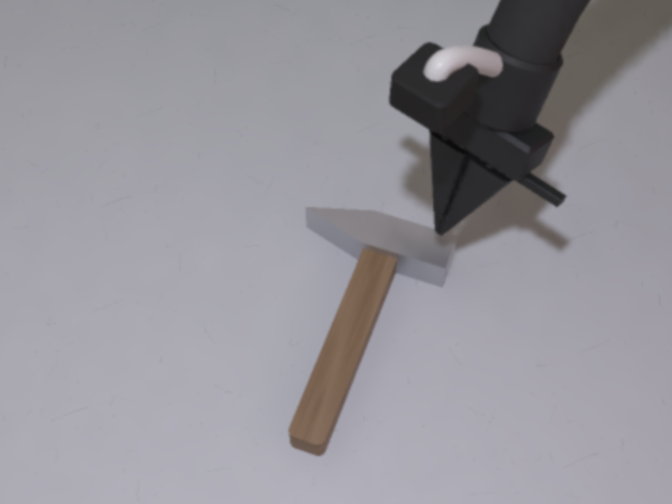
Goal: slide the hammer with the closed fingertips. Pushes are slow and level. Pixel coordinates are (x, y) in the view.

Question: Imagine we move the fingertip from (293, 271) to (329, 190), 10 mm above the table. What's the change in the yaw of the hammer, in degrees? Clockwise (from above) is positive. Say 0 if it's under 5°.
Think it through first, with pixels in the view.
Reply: In the view, it goes mostly up.
The center of mass is at (387, 252).
The push's line passes left of the center of mass.
Pushing up, left of the center of mass, turns it clockwise.
Answer: 35
